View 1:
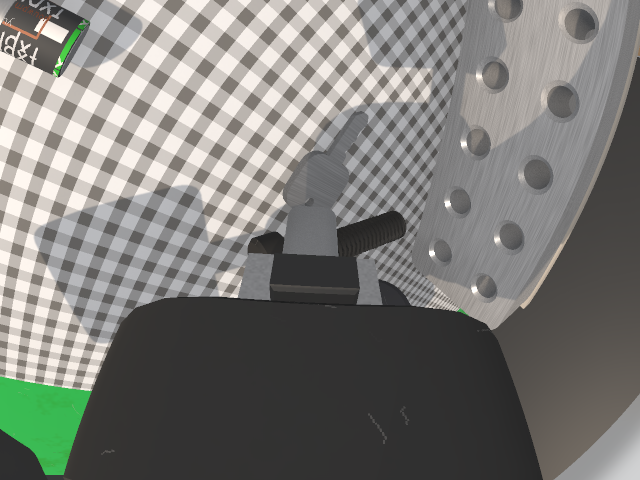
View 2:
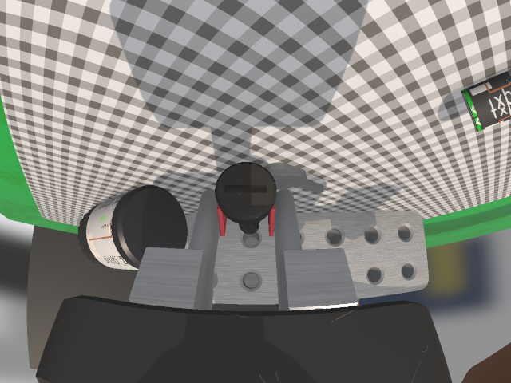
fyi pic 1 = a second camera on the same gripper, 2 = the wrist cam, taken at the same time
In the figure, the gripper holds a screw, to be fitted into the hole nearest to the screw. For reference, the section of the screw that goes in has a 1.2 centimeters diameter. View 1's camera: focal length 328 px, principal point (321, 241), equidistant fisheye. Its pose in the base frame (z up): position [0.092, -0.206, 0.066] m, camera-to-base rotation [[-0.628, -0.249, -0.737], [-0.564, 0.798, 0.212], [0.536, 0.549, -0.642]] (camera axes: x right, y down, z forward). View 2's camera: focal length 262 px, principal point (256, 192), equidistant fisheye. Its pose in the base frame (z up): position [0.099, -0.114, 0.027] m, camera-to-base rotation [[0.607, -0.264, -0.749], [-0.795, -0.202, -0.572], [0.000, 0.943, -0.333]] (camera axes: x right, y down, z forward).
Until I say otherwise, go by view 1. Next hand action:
It's lined up and straight, so slide it straight in.
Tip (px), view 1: (396, 224)
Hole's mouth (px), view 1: (457, 202)
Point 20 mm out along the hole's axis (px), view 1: (432, 211)
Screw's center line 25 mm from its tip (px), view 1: (347, 241)
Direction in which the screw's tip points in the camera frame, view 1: [0.84, -0.29, 0.46]
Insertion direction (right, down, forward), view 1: [0.84, -0.29, 0.46]
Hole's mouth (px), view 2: (250, 237)
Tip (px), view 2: (249, 224)
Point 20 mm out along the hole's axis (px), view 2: (250, 232)
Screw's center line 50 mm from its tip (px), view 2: (246, 197)
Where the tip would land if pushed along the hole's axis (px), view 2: (250, 237)
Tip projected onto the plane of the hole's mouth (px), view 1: (457, 202)
